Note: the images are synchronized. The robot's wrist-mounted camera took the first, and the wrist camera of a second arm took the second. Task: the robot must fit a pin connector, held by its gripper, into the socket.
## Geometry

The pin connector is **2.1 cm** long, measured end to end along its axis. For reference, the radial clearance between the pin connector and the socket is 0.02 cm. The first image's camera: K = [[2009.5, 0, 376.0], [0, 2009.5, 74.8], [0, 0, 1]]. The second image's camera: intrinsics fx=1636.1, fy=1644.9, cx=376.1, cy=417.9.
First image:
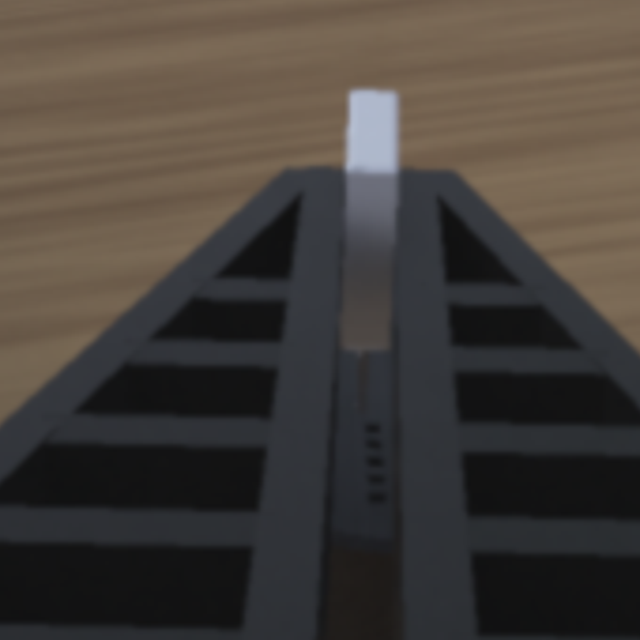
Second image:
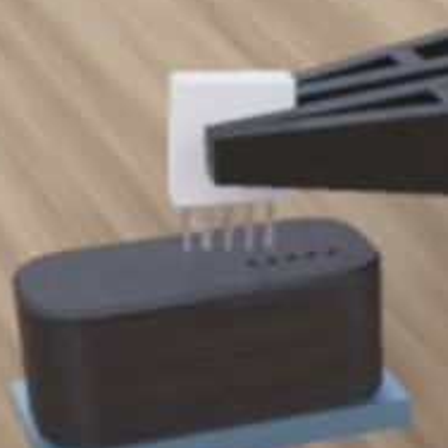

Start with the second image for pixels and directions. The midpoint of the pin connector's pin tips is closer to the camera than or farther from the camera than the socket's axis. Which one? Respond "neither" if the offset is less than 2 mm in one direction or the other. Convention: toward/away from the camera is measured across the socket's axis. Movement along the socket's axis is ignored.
Closer

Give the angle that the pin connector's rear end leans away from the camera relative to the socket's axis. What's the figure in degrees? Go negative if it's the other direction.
0

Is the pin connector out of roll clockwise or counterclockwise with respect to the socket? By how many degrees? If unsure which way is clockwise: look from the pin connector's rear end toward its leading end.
Clockwise, 2°
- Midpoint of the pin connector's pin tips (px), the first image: (362, 374)
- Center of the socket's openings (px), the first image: (375, 461)
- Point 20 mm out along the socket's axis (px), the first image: (390, 206)
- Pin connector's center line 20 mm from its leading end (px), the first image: (373, 137)
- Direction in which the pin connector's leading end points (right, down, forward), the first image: [-0.04, 0.92, 0.39]
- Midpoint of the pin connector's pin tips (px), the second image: (227, 248)
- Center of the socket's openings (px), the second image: (292, 257)
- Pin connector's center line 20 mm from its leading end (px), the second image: (232, 83)
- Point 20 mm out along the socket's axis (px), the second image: (285, 97)
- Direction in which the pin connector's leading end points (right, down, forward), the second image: [-0.07, 0.89, 0.45]
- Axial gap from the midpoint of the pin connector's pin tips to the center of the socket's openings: 2.8 mm
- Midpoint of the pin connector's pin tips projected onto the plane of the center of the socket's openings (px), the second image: (228, 270)
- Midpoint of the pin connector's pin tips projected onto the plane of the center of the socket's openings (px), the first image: (360, 407)
